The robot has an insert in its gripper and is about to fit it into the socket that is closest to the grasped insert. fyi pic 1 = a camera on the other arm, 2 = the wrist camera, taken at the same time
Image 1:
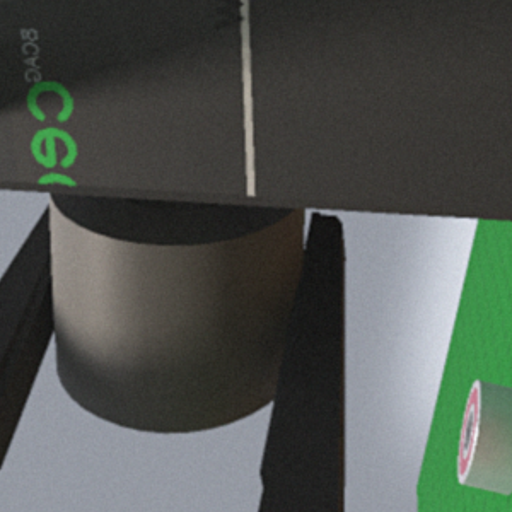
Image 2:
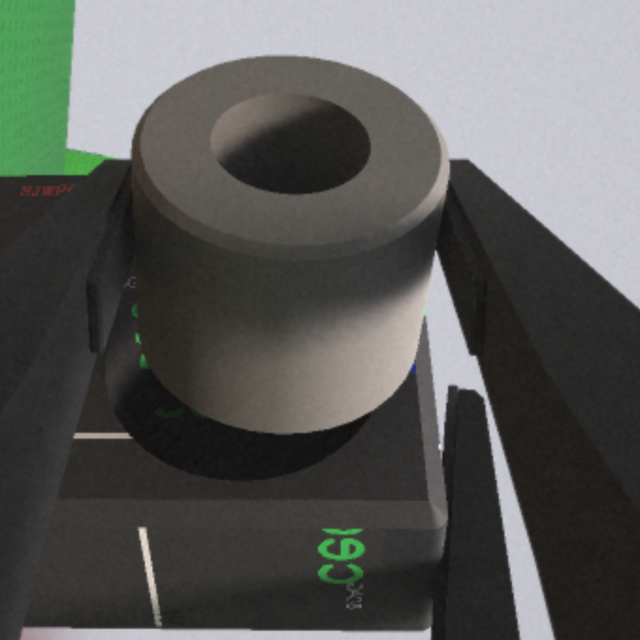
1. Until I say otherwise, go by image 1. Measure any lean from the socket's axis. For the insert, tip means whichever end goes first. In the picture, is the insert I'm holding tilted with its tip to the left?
No
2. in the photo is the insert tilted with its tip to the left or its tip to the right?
right
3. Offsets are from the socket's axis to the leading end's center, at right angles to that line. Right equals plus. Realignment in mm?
3.8 mm
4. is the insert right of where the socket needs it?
no
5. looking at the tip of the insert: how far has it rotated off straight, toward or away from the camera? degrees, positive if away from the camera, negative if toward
-4°
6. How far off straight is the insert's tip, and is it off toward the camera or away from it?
4°, toward the camera
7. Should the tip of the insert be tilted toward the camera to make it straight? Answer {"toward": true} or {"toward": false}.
{"toward": false}
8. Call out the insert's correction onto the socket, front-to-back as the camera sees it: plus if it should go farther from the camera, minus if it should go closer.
-2.0 mm
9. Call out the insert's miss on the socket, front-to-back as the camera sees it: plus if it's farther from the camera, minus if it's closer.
+2.0 mm
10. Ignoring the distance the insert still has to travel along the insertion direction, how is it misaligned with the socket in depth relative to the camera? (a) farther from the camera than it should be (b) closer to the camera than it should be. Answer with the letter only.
a
